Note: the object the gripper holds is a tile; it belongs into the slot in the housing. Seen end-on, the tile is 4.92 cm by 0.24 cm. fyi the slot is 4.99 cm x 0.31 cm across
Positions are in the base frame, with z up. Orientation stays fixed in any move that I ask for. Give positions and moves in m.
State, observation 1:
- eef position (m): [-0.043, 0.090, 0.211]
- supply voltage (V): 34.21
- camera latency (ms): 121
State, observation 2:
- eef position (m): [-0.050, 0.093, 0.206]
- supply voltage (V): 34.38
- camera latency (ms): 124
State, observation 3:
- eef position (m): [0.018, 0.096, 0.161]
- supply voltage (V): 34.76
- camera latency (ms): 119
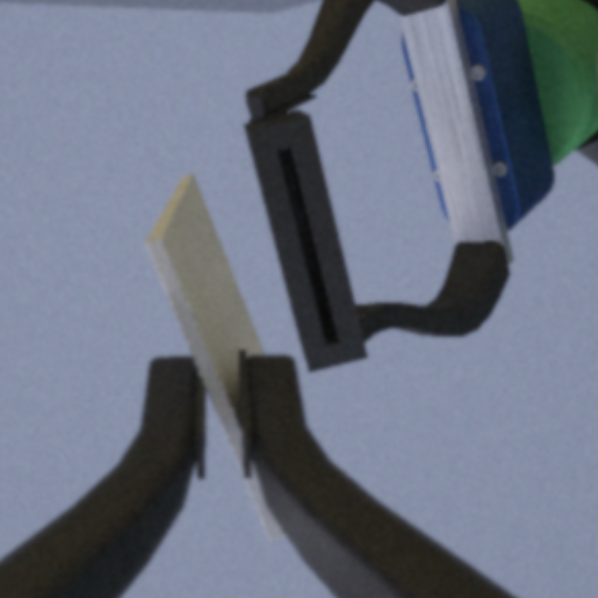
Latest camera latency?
119 ms
